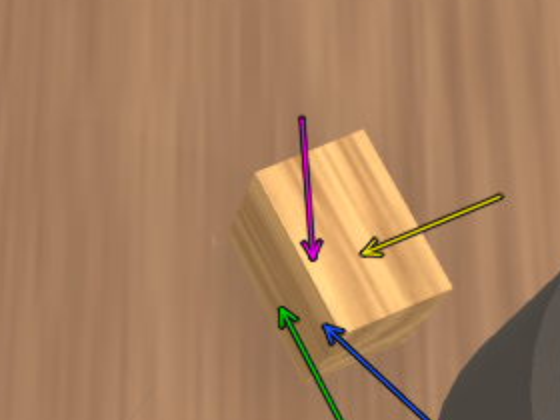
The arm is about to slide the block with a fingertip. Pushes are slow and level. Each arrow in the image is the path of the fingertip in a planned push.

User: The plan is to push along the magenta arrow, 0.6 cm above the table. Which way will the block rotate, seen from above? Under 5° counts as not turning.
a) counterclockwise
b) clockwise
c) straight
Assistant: c
